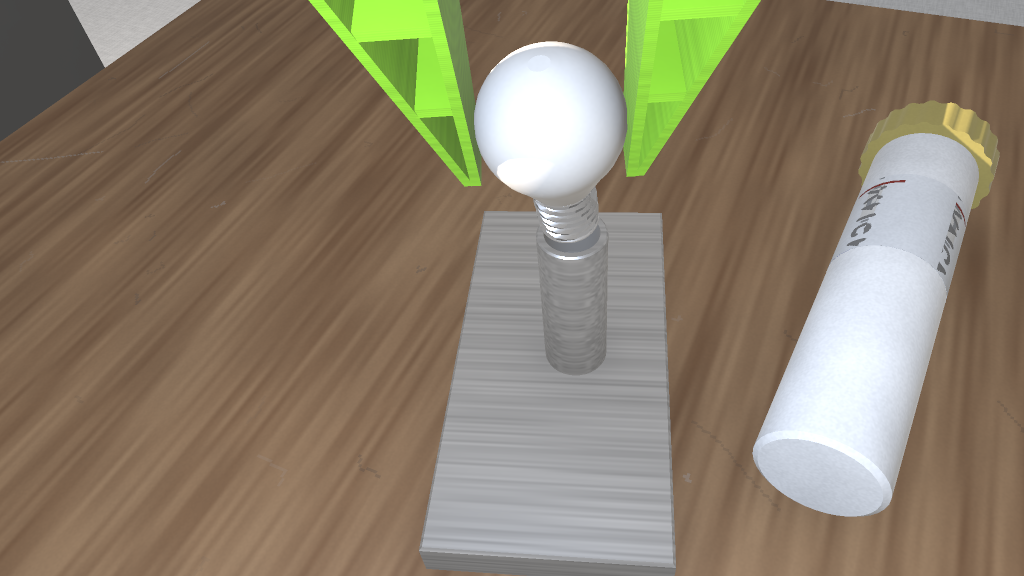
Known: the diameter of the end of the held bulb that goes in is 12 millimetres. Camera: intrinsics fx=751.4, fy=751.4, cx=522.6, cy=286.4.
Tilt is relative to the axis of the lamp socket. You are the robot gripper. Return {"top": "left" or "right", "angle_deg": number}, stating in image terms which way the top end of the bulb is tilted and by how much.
{"top": "left", "angle_deg": 5}

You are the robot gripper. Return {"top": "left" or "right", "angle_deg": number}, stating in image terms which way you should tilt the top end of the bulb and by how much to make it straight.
{"top": "right", "angle_deg": 5}

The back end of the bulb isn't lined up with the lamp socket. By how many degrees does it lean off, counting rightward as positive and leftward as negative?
-5°

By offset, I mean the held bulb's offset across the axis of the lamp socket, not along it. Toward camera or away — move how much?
10.5 mm away from the camera.

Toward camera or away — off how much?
10.5 mm toward the camera.

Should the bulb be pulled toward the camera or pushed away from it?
pushed

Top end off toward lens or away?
toward
